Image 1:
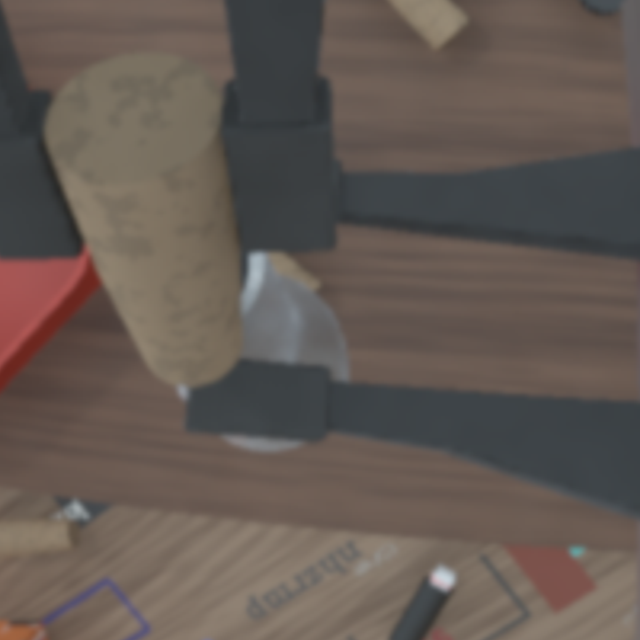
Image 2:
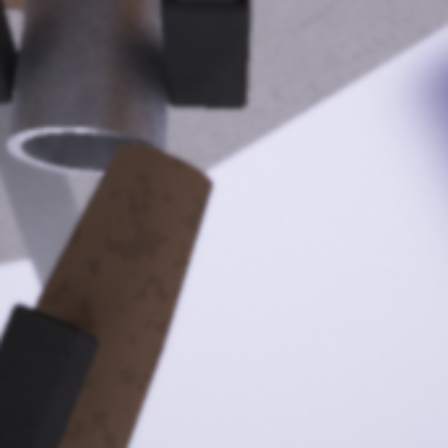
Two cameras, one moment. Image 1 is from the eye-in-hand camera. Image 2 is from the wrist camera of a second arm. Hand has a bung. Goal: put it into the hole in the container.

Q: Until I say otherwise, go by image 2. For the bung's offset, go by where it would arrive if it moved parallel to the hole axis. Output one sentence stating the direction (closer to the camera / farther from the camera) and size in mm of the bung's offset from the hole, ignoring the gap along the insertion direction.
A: The bung is 3.7 mm closer to the camera.

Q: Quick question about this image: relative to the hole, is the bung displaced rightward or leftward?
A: It's displaced rightward.

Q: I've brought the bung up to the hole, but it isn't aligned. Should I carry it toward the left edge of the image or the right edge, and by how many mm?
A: The left edge, 10.2 mm

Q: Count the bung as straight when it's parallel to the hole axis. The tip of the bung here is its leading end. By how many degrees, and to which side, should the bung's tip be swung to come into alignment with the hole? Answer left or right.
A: 19 degrees, left
